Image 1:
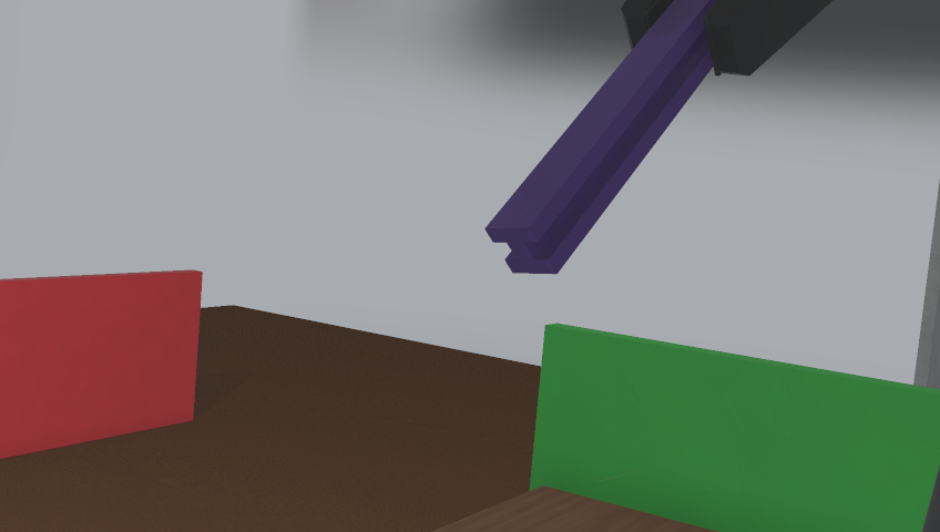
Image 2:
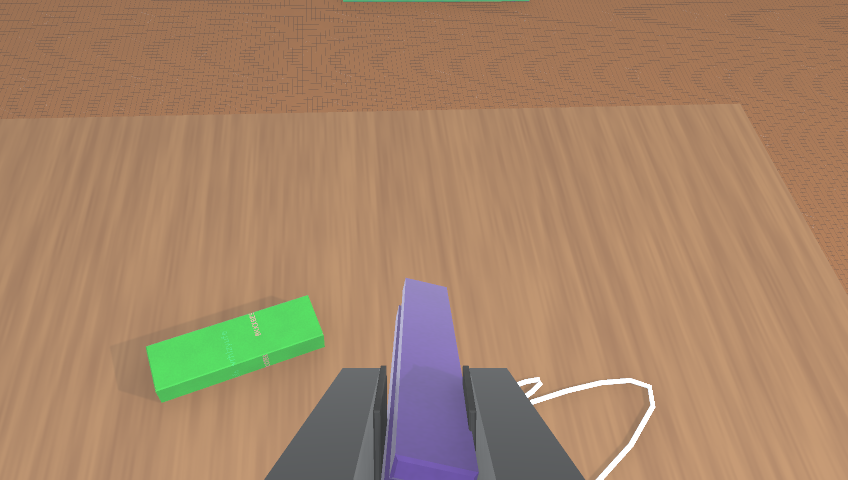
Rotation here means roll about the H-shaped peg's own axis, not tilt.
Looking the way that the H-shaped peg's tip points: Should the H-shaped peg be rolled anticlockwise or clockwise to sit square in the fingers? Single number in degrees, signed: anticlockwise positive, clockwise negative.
13.7
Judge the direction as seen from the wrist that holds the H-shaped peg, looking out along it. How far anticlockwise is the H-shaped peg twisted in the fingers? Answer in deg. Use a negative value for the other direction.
-13.7
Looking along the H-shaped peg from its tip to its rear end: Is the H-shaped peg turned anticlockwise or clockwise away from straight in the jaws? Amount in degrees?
Anticlockwise, 13.7 degrees
